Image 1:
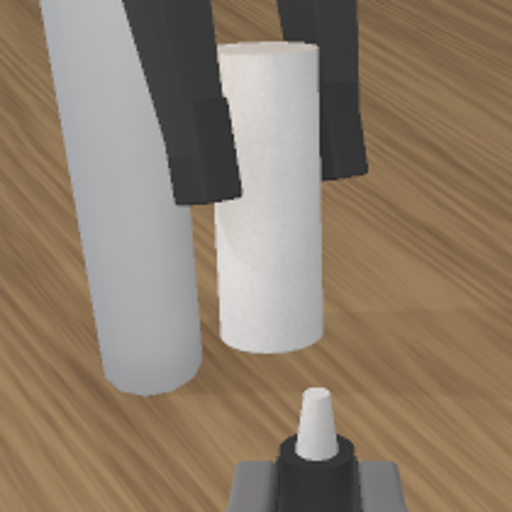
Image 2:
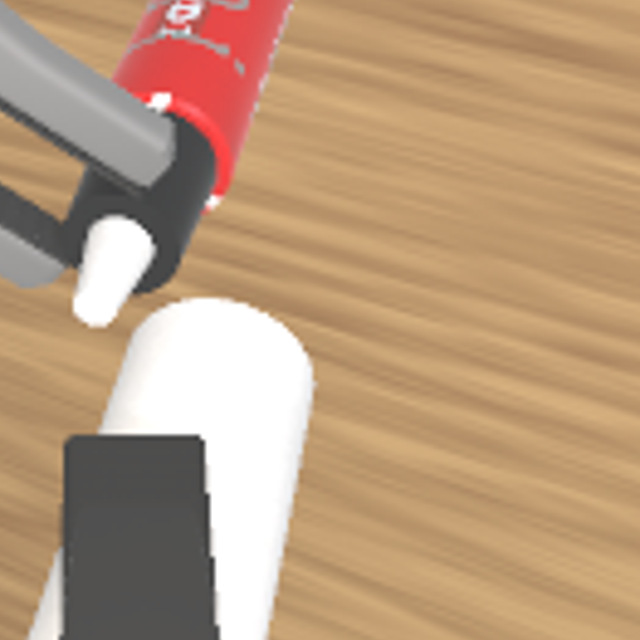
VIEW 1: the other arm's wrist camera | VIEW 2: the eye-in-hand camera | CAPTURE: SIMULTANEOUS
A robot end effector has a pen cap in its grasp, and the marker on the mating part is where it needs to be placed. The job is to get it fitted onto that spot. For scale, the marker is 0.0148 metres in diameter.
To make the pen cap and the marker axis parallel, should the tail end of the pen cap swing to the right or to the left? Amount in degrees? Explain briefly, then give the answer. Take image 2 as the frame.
Leading end at (219, 372)
10 mm back along its center line: (201, 442)
If it were straight, that would be at (198, 442)
The difference has a component of 2.5 px to the right
At about 10.84 px/mm, that's 2.5 / 10.84 = 0.2 mm
Its tail end leans asin(0.2 / 10) = 1° that way, so its leading end points to the left
So: 1 degree left
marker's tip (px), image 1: (316, 392)
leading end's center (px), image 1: (272, 334)
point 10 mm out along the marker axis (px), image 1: (316, 339)
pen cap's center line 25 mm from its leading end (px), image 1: (267, 200)
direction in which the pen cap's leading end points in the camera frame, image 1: [0.02, 0.95, 0.30]
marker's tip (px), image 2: (94, 308)
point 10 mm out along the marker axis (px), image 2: (67, 371)
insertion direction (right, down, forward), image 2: [0.26, -0.51, 0.82]
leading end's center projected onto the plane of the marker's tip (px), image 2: (231, 334)
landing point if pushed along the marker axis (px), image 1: (272, 363)
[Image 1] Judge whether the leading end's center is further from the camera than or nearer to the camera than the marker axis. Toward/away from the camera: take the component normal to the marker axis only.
further
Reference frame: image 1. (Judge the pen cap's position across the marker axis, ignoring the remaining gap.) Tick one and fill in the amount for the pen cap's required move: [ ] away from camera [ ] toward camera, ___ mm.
Toward camera, 12.0 mm
